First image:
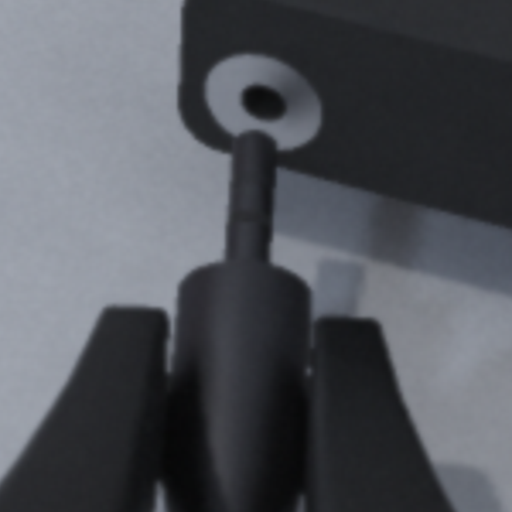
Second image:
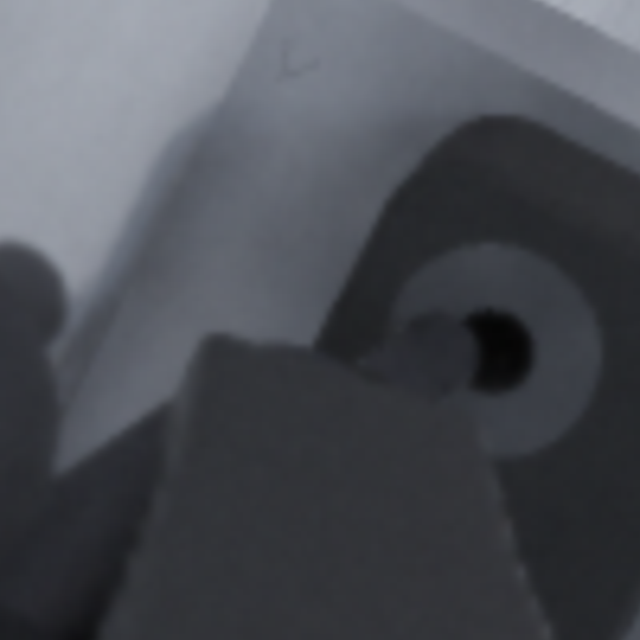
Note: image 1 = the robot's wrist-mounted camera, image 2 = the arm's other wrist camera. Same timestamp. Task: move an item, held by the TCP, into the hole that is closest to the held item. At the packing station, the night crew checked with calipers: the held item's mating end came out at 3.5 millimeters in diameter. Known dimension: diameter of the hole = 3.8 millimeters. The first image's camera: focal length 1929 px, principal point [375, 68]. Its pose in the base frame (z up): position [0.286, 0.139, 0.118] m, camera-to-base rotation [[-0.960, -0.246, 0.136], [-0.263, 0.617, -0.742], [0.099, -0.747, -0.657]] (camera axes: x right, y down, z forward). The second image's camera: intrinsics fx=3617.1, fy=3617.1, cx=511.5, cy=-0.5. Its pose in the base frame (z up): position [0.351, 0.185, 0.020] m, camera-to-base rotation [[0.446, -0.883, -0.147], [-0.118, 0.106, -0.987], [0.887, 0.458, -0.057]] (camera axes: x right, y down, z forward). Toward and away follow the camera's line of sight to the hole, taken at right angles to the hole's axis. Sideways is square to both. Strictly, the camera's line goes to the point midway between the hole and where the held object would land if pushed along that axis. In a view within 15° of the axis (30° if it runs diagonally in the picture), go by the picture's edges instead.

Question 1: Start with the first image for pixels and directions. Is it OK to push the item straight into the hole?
Not yet. Tilt the item's rear end 18° to the left and 7° nearer to the camera, pivoting on its tip. Shift the item 0.0007 m to the left and 0.0017 m nearer to the camera. Then push it straight in.
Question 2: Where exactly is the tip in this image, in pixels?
[255, 138]
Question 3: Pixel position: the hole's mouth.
[263, 102]
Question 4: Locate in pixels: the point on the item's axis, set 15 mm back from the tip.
[244, 307]
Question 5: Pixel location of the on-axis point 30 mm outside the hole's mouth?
[124, 389]
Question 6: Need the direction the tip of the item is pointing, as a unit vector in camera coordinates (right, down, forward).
[0.02, -0.79, 0.61]
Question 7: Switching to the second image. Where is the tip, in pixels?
[445, 346]
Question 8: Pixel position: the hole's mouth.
[491, 351]
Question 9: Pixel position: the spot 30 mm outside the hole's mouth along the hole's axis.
[386, 525]
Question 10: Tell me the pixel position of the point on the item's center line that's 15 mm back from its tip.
[284, 472]
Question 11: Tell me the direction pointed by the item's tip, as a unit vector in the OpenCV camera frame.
[0.40, -0.24, 0.88]
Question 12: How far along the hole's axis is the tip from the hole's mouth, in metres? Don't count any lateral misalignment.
0.0022 m
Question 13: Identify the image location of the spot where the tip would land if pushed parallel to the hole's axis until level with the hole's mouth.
[452, 335]
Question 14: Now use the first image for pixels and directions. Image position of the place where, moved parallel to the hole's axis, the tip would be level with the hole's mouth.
[264, 120]
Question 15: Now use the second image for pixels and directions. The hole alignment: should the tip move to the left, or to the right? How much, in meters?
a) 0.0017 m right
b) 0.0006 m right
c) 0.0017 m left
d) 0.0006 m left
a
